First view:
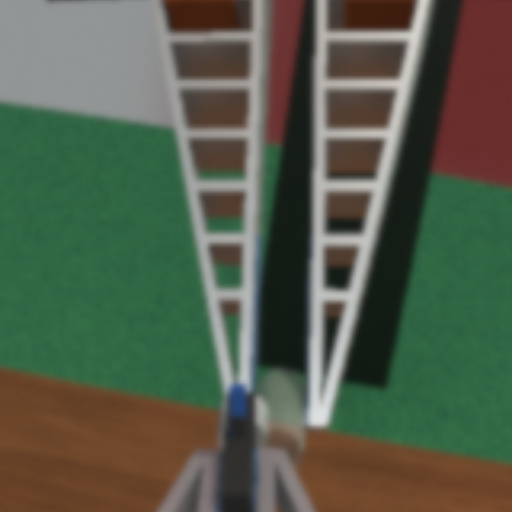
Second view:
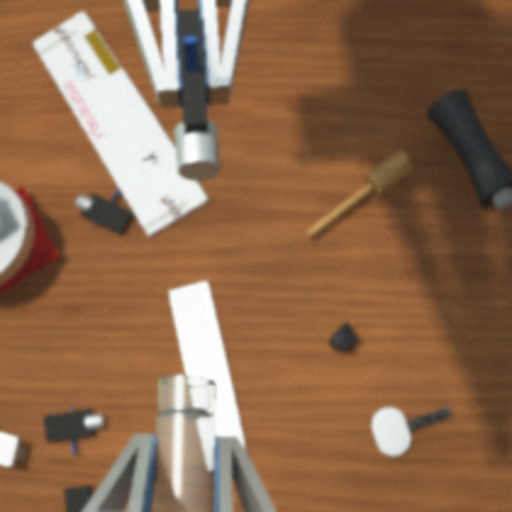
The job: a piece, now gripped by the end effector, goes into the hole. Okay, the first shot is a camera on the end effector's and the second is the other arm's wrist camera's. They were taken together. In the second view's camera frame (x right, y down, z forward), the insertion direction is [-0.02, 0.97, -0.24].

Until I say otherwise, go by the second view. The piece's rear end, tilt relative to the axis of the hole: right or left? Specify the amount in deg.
4° left

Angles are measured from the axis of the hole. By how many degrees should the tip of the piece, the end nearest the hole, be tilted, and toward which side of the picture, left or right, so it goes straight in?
4° to the left

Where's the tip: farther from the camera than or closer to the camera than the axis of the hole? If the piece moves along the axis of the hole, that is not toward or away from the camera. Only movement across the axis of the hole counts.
closer

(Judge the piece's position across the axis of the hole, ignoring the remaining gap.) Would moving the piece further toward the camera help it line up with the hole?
No

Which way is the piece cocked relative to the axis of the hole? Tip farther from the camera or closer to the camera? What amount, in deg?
4° closer

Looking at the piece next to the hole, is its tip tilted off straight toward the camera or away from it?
Its tip is tilted off toward the camera.

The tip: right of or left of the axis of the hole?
right
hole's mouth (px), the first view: (274, 453)
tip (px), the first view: (243, 411)
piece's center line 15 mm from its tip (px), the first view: (240, 464)
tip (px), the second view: (198, 171)
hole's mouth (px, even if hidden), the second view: (187, 381)
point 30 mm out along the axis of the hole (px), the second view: (191, 239)
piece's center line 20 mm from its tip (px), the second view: (193, 80)
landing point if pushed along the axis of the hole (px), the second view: (194, 349)
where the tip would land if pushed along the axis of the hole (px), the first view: (261, 329)

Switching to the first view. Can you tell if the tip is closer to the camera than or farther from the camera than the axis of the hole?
closer

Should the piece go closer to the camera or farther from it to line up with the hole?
Farther
